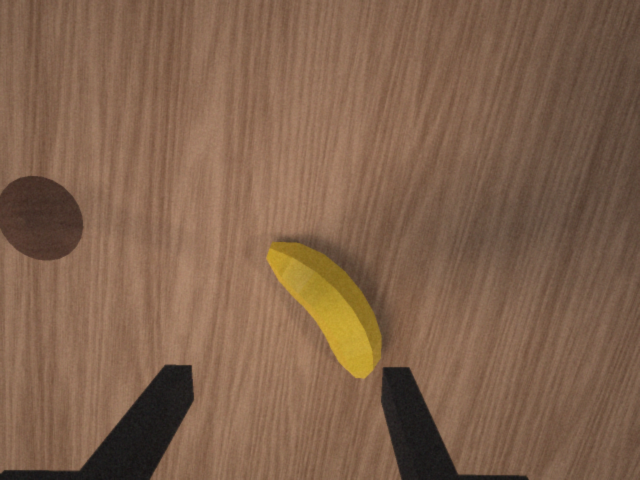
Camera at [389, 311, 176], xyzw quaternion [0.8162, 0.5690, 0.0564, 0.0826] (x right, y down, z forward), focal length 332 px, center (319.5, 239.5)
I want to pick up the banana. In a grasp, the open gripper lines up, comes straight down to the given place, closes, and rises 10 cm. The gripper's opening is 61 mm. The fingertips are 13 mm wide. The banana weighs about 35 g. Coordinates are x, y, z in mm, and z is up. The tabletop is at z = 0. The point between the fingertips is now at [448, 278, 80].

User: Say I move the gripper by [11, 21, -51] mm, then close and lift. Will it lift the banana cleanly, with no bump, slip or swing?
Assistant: No

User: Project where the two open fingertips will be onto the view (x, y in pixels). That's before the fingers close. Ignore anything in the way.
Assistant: [283, 321] and [411, 322]

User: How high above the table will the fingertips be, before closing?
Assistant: 28 mm
